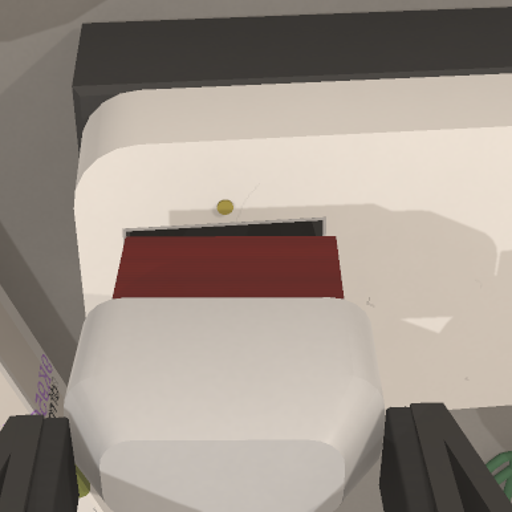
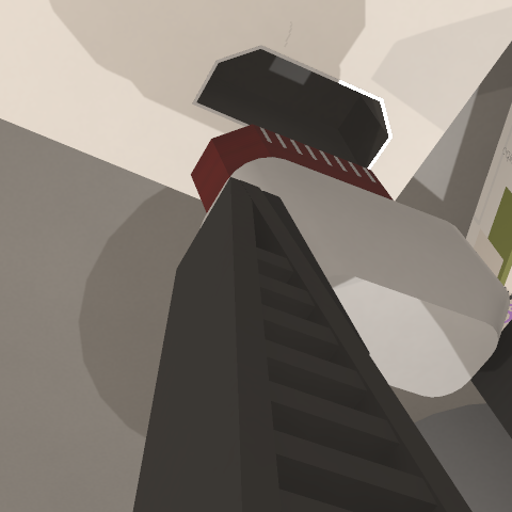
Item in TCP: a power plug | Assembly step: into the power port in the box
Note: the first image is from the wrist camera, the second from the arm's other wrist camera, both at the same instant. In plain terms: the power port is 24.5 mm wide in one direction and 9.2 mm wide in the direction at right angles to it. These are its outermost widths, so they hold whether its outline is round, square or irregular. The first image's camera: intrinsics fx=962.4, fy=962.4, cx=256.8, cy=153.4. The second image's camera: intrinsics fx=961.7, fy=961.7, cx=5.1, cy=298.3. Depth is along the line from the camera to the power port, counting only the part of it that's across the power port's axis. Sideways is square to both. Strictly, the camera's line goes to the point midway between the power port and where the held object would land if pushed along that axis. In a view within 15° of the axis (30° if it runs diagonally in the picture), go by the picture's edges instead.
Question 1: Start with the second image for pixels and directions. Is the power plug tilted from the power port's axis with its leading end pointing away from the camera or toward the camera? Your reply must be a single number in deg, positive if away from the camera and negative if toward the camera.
-5
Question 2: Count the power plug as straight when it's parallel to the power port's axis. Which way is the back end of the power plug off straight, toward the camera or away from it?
Away from the camera, by 5°.
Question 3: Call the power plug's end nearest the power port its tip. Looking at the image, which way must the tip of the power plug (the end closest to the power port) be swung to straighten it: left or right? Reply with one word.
right
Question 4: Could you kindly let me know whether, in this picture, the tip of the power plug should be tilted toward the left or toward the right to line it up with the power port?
The tip should be tilted toward the right.
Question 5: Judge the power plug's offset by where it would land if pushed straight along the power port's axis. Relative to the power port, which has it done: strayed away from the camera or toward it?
away
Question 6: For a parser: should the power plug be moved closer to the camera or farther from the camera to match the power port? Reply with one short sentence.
It should be moved closer to the camera.
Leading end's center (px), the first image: (231, 265)
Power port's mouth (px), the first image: (226, 256)
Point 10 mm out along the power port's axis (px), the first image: (232, 304)
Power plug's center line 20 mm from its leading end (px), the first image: (226, 386)
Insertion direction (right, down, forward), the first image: [-0.10, -0.48, 0.87]
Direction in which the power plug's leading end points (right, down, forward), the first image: [0.00, -0.48, 0.88]
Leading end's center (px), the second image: (293, 176)
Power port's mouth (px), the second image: (300, 107)
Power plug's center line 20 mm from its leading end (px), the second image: (348, 268)
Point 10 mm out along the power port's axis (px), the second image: (318, 140)
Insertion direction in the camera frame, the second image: [0.05, -0.55, 0.83]
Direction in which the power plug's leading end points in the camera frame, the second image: [-0.04, -0.58, 0.81]
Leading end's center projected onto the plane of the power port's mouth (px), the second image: (278, 142)
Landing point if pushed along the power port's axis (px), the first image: (225, 221)
